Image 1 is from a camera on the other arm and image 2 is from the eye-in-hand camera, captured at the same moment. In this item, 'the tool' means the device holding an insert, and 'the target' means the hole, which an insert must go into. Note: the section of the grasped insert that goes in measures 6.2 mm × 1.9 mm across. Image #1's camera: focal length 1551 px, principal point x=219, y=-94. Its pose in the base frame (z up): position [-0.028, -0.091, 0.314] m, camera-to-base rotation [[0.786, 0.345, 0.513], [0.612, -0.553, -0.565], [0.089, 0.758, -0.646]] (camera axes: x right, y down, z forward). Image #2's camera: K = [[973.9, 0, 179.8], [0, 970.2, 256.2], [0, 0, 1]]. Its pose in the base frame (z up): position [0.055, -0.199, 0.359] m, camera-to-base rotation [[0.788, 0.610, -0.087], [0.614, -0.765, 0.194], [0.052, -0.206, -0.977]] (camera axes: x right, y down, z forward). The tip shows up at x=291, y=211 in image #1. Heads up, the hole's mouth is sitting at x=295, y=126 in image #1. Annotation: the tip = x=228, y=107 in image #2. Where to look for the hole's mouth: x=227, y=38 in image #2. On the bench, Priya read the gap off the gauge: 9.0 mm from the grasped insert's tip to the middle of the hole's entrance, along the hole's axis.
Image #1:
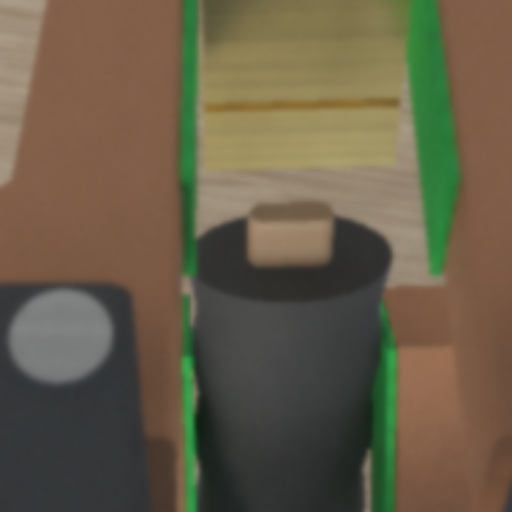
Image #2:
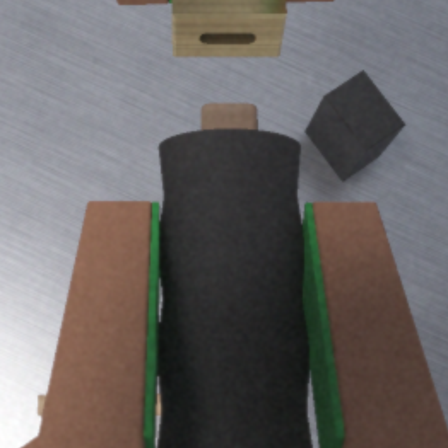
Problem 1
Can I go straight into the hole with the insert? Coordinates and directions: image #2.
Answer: Yes. It's lined up and straight, so push it straight in.
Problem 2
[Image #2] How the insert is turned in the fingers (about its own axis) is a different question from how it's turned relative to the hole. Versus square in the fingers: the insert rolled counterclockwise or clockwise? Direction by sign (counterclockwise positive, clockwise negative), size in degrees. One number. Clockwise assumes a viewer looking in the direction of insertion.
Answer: 0.0
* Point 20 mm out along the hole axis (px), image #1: x=287, y=305
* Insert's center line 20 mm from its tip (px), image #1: x=285, y=374
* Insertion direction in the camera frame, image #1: [0.00, -0.77, -0.63]
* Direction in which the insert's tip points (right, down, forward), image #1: [0.00, -0.77, -0.63]
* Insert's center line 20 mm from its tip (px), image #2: x=231, y=278
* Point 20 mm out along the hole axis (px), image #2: x=230, y=198
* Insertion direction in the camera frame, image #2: [0.00, -0.93, 0.38]
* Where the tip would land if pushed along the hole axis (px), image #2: x=227, y=38
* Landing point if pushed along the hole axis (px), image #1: x=295, y=126
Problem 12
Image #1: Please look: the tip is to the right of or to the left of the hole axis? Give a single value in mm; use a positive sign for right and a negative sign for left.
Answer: 0.0
